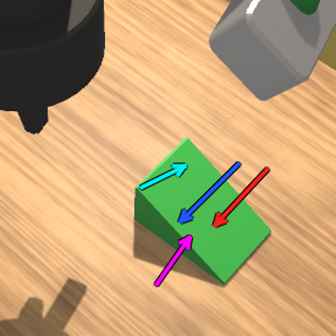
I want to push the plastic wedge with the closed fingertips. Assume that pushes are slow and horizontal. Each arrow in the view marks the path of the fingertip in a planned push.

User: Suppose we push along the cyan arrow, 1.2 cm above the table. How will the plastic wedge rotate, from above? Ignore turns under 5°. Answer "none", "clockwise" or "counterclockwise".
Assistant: clockwise
